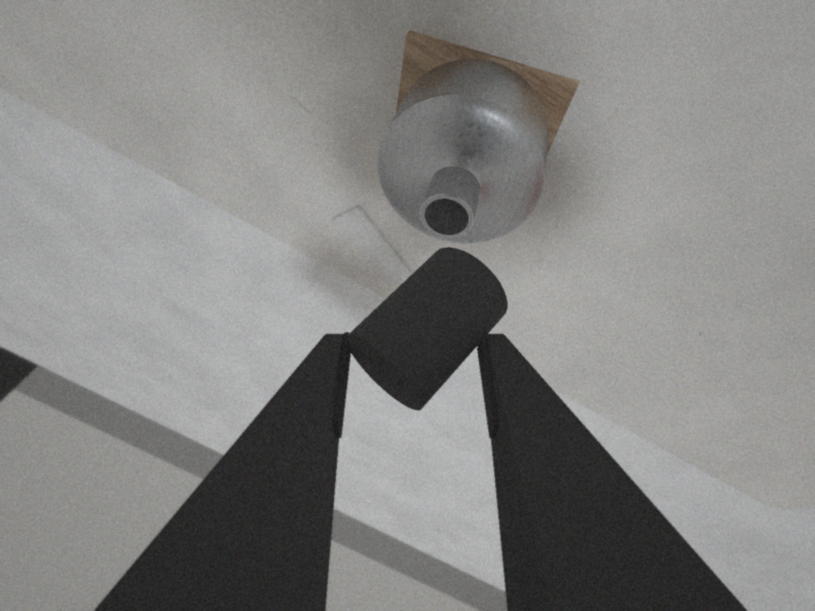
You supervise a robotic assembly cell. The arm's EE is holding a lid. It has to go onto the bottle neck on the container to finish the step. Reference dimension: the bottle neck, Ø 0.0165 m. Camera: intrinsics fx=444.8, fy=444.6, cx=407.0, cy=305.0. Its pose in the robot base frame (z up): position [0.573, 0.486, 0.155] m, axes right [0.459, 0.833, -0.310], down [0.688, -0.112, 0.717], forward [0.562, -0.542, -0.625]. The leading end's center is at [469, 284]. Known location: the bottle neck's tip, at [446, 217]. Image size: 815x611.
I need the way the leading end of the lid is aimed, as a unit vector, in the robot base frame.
[0.08, 0.41, -0.91]
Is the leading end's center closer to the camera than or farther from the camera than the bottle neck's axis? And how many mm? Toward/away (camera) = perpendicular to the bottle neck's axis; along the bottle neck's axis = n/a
9.6 mm closer
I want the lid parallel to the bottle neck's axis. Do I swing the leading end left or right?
Left
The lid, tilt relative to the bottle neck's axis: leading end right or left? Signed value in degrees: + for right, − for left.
27
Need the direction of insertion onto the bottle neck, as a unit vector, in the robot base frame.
[-0.05, -0.06, -1.00]
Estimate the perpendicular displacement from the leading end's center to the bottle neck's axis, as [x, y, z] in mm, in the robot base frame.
[2.1, -13.8, 0.7]
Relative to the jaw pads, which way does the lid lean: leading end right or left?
Right
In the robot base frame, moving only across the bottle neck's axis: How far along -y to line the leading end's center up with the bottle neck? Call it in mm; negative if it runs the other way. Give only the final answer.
13.8
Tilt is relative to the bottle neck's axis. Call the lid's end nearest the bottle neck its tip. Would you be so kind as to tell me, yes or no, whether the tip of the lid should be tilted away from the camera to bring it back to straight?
Yes
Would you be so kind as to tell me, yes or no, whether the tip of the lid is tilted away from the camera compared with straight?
No
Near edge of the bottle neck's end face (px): [451, 195]
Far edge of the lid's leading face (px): [464, 308]
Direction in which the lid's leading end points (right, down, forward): [0.66, -0.65, 0.39]
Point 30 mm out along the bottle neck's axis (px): [425, 289]
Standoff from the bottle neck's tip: 33.7 mm
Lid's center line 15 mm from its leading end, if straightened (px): [458, 333]
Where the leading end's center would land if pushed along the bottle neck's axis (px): [487, 199]
